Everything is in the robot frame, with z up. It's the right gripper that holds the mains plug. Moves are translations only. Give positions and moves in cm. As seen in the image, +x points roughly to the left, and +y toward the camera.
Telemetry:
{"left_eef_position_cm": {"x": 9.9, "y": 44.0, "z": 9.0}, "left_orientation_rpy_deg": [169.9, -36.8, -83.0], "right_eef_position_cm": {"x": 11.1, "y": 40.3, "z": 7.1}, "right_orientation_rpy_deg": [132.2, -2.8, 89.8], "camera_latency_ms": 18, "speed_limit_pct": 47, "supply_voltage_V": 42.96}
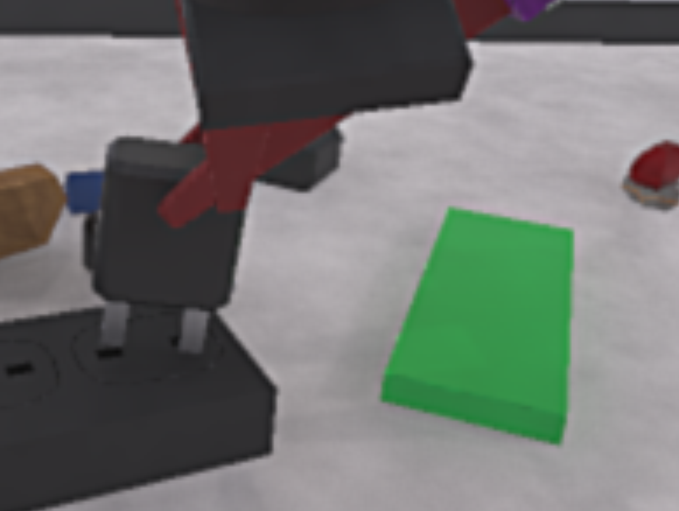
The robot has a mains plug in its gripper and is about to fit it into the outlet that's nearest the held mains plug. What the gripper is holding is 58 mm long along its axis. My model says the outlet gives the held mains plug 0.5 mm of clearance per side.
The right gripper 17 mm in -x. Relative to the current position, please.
{"x": -1.7, "y": 0.0, "z": 0.0}
